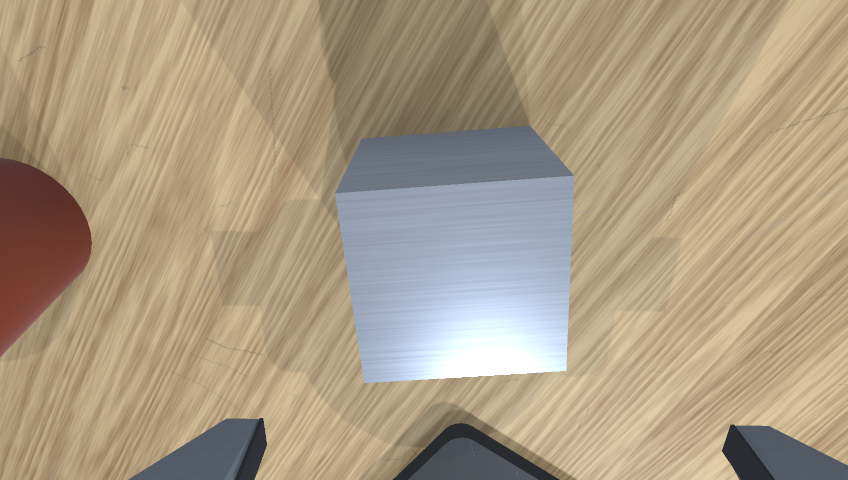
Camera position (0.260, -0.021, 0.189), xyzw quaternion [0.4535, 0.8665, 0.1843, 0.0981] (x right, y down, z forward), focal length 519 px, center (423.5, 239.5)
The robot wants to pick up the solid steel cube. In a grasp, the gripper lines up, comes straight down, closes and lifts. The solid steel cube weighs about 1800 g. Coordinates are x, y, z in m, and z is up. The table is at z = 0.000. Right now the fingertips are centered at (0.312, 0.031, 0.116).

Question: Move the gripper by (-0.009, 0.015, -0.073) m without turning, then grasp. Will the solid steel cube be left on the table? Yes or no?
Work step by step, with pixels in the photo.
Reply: Open fingertips: (387, 262) and (657, 266)
Their height above the table: 0.043 m
Way in: a finger hits the solid steel cube at (380, 281).
Answer: Yes

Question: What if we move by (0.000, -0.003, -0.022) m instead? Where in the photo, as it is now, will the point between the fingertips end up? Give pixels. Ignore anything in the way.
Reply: (473, 355)

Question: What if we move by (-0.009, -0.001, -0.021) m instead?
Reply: (503, 334)

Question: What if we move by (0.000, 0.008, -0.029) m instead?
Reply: (507, 358)

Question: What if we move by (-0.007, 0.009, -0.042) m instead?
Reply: (519, 308)

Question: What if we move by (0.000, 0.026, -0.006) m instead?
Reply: (591, 467)
